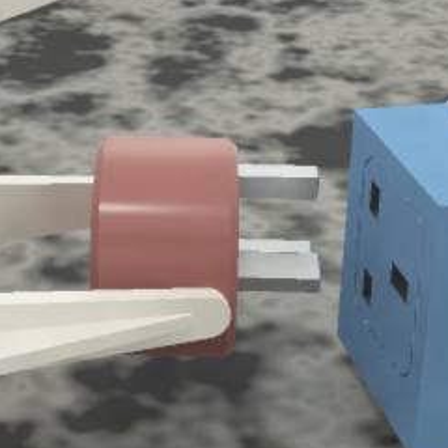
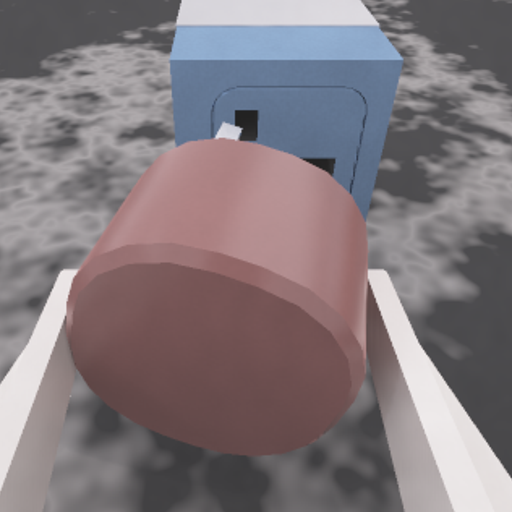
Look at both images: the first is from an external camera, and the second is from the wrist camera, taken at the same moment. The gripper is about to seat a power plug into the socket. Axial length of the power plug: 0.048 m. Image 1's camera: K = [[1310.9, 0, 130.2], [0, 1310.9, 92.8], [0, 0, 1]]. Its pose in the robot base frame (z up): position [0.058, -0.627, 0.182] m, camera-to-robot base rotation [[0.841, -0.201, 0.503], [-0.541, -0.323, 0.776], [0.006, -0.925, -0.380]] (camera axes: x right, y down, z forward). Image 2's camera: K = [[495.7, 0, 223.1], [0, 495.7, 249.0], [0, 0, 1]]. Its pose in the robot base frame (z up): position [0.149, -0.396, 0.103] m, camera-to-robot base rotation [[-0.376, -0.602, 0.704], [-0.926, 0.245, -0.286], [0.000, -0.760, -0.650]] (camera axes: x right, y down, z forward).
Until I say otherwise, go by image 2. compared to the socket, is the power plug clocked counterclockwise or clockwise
clockwise

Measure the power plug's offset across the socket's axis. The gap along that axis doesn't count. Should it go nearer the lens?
No

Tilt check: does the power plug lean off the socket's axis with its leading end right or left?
Right

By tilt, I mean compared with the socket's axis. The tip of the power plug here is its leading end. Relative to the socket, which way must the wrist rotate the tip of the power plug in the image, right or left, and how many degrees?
Left, 13 degrees
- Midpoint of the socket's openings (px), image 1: (386, 265)
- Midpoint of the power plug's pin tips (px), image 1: (317, 249)
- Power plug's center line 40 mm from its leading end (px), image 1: (135, 245)
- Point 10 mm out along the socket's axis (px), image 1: (342, 269)
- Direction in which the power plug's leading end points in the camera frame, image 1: [1.00, 0.02, -0.04]
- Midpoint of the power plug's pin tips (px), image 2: (259, 193)
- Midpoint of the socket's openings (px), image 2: (284, 167)
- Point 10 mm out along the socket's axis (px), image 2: (288, 190)
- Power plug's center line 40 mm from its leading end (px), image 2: (215, 332)
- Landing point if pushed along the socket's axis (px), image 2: (256, 162)
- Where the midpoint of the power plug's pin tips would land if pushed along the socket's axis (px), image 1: (375, 244)
